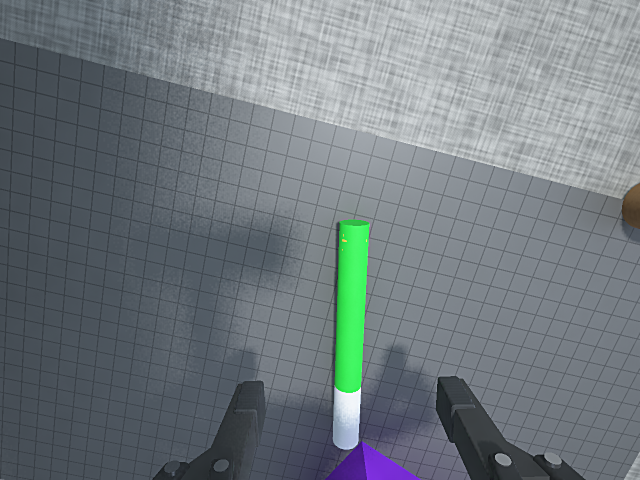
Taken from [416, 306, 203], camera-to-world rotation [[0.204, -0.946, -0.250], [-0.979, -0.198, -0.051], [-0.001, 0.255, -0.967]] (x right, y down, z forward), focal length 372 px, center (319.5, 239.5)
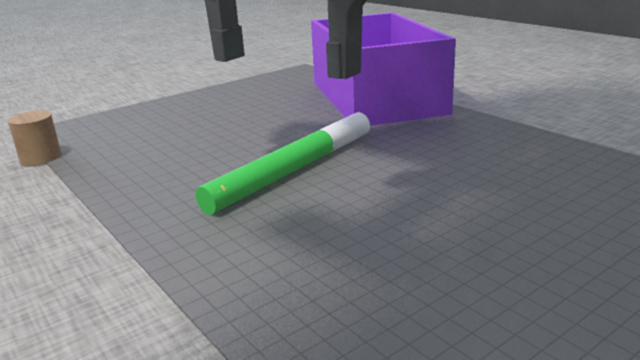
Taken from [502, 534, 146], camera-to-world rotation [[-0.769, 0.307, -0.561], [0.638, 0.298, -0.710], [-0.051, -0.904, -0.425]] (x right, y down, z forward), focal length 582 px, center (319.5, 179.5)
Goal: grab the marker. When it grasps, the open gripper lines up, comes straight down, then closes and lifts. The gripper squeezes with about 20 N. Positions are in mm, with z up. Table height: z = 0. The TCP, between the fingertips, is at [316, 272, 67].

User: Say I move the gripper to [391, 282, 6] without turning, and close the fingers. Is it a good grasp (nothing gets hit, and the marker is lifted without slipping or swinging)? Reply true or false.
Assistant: false

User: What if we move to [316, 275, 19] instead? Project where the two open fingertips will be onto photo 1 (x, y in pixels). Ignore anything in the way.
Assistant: [272, 339] and [405, 335]

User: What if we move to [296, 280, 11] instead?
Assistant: [259, 360] and [383, 357]

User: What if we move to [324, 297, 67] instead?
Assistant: [209, 371] and [384, 367]

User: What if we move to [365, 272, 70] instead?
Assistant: [284, 296] and [474, 291]

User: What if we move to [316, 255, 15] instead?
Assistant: [308, 341] and [437, 338]

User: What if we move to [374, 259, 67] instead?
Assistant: [322, 278] and [510, 273]

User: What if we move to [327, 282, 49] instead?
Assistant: [252, 349] and [409, 345]

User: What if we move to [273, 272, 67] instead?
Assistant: [249, 476] and [409, 473]
